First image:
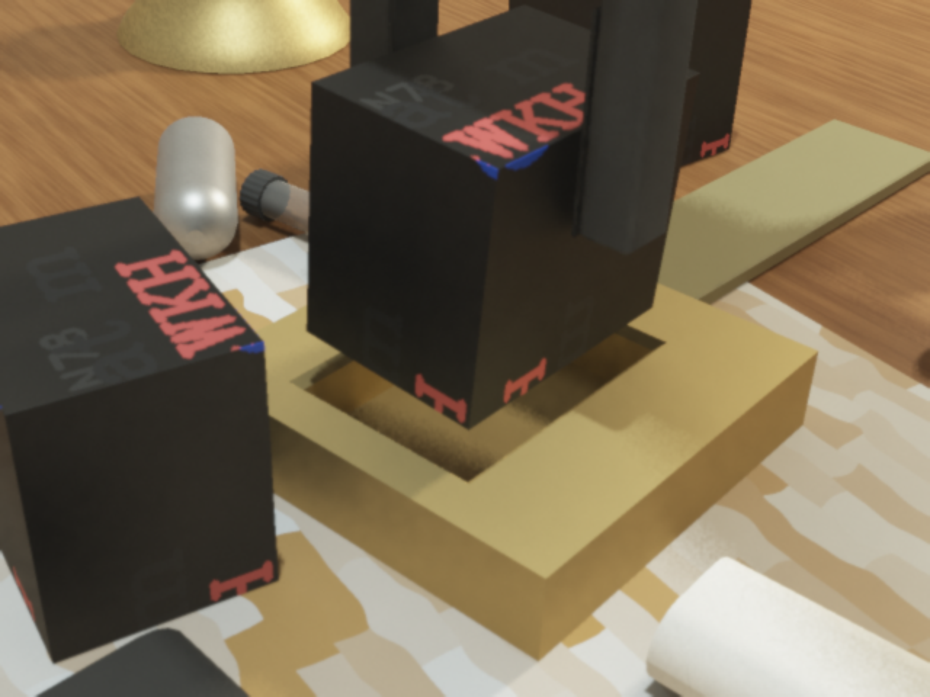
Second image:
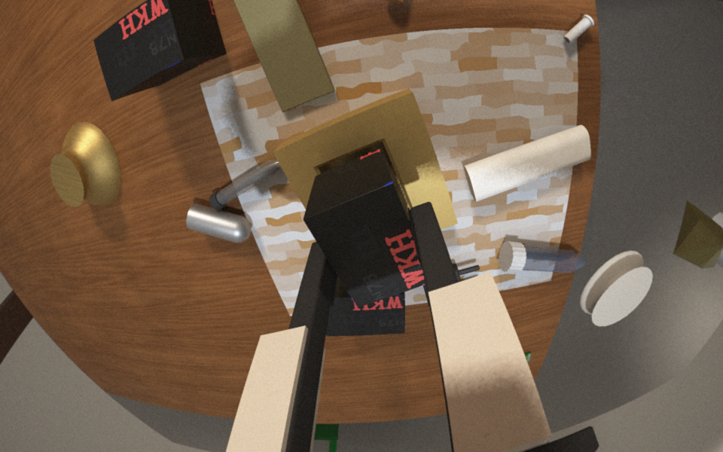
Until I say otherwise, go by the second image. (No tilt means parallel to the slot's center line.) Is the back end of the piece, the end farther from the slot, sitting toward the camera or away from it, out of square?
Toward the camera

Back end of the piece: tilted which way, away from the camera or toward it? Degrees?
Toward the camera, 2°

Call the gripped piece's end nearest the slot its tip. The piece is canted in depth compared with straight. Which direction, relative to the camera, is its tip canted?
Away from the camera

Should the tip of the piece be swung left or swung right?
It should be swung right.
